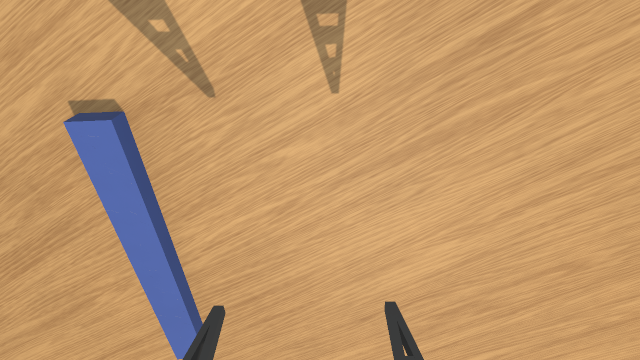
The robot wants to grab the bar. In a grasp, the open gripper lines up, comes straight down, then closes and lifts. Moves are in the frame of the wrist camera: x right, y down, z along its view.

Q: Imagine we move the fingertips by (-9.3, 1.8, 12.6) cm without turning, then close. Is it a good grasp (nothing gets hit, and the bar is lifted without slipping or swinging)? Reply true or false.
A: false

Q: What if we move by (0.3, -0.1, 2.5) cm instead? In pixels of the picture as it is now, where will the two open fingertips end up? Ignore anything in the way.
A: (244, 286) and (379, 283)

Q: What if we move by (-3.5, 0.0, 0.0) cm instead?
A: (142, 309) and (301, 305)
